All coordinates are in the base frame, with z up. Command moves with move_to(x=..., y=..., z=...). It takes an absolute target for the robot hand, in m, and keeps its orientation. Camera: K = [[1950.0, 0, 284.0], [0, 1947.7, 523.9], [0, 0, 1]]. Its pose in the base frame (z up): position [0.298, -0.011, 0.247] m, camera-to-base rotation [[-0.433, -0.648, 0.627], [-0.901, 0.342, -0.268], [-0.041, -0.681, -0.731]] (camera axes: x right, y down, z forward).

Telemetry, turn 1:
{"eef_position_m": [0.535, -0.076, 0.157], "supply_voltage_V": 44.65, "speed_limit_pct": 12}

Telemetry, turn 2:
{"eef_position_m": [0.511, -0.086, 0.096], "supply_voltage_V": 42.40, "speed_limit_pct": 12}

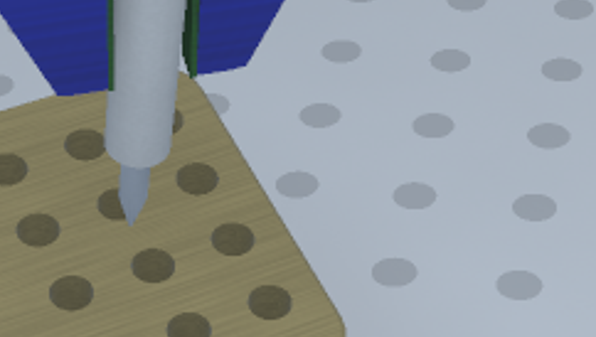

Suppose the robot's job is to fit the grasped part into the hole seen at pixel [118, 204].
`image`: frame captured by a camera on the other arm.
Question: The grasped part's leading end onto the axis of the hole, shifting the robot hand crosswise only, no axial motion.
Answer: move_to(x=0.517, y=-0.087, z=0.097)
